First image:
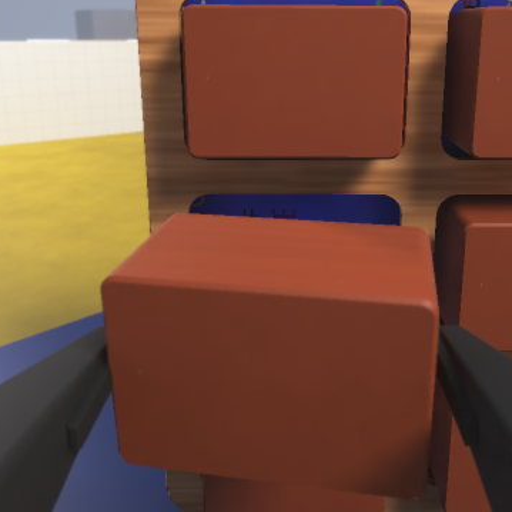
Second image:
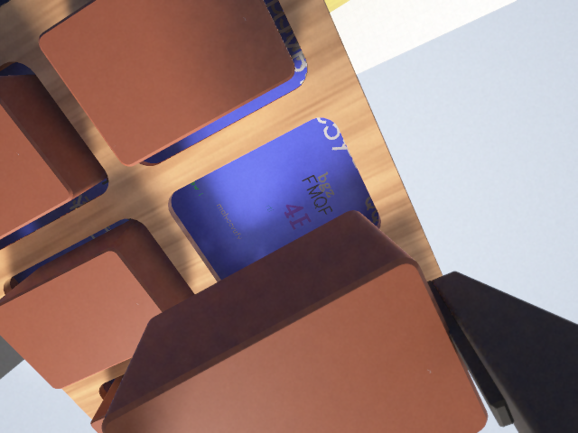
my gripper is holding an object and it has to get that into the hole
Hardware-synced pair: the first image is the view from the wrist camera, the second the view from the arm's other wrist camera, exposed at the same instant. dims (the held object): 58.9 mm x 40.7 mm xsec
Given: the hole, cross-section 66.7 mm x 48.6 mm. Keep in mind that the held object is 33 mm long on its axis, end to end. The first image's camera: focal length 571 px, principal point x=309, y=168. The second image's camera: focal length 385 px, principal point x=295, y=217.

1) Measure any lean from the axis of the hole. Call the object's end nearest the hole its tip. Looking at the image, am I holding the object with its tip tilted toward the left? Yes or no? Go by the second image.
Yes
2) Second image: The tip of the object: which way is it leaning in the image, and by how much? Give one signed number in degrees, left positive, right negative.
7°
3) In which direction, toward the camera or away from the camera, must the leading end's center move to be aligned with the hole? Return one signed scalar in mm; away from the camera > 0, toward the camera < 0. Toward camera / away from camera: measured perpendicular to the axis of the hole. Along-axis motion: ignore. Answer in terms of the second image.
-11.1
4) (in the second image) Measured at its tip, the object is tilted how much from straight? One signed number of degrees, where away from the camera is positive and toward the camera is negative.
+7°
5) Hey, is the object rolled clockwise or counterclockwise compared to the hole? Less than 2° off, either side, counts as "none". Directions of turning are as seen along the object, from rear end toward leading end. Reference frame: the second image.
none
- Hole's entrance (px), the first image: x=295, y=267
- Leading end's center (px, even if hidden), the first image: x=295, y=300
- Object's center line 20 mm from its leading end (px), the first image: x=277, y=351
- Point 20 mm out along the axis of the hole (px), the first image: x=294, y=296
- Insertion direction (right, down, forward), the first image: [-0.02, -0.24, 0.97]
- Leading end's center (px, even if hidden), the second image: x=289, y=327
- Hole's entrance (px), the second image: x=275, y=215
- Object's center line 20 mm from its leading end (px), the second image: x=299, y=379
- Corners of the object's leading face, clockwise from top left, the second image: x=147, y=322, x=355, y=209, x=416, y=331, x=230, y=431
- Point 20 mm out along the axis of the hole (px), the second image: x=272, y=239
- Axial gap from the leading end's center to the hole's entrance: 48.3 mm
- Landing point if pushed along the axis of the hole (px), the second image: x=291, y=244
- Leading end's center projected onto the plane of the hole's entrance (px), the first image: x=296, y=229
